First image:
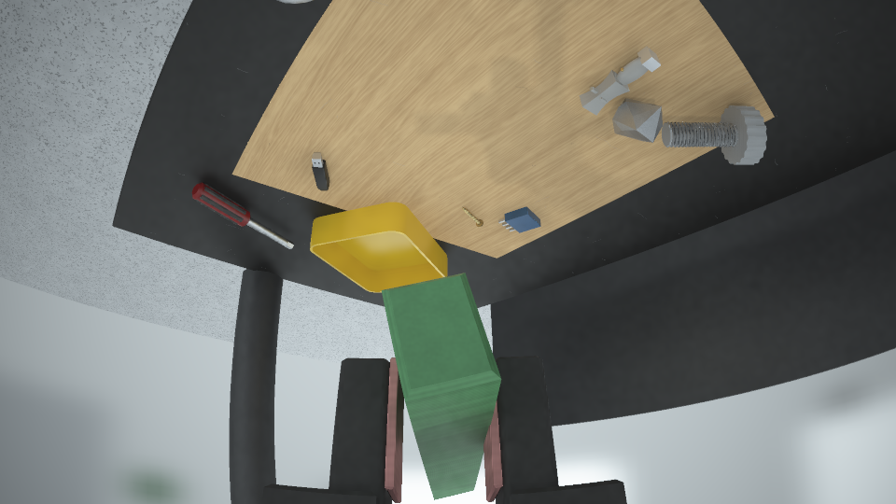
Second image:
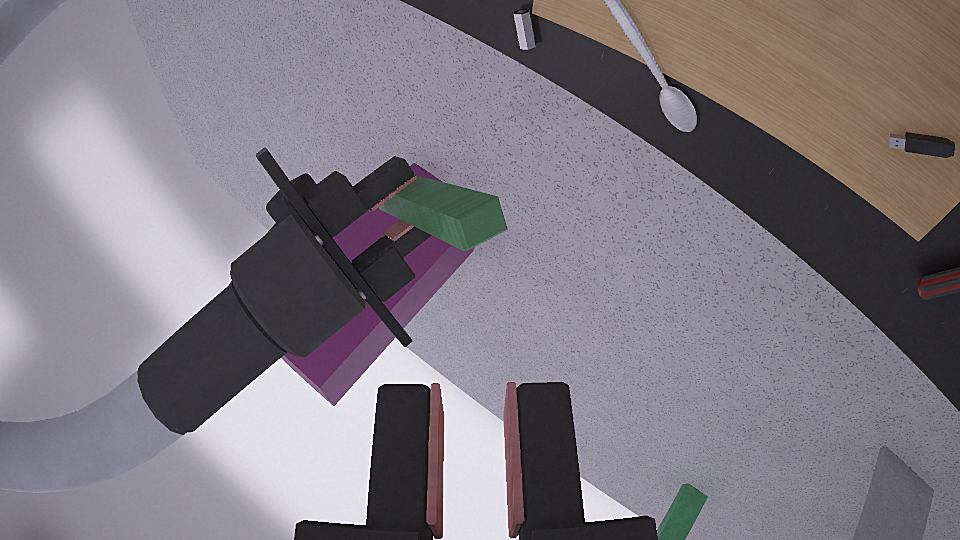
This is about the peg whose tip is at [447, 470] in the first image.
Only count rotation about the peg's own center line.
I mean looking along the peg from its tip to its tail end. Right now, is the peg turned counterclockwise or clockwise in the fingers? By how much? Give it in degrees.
Clockwise, 13 degrees
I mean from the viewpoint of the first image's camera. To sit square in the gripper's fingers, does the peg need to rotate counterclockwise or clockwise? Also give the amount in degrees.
Clockwise, 13 degrees
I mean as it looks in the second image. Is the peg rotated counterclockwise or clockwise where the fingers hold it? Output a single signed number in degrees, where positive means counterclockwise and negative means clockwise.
-13
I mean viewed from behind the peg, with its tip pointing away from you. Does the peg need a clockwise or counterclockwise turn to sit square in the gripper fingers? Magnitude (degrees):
Clockwise, 13 degrees
